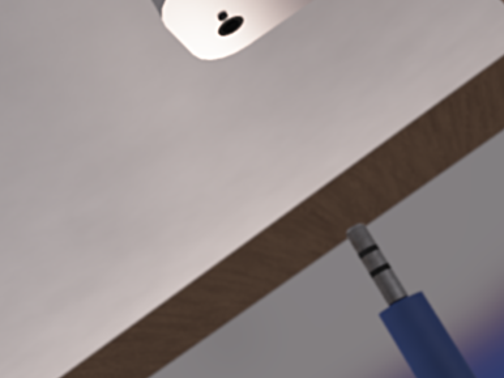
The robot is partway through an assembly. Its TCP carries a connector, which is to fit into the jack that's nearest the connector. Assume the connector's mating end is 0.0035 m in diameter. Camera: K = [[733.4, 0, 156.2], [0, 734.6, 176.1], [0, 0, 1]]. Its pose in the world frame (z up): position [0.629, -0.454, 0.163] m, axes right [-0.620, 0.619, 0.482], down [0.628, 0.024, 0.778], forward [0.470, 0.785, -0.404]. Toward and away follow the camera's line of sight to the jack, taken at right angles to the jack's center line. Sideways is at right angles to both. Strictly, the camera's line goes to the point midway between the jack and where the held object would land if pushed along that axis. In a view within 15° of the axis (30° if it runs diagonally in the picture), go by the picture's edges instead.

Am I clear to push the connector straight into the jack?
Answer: Yes. It's lined up and straight, so guide it straight in.
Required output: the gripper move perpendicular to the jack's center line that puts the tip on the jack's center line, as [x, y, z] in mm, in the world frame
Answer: [0.0, 0.0, 0.0]
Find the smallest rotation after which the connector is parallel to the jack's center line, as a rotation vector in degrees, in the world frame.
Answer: [0, 0, 0]
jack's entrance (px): (230, 26)
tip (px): (353, 227)
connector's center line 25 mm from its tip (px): (439, 367)
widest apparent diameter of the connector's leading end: 15 px
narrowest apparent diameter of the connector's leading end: 3 px
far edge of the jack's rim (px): (233, 30)
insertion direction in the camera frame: [-0.42, -0.82, 0.39]
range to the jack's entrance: 14.2 cm
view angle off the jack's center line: 60°
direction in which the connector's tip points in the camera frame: [-0.42, -0.82, 0.38]
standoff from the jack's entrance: 44.6 mm
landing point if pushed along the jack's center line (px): (230, 26)
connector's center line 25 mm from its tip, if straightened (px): (439, 367)
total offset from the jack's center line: 0.0 mm
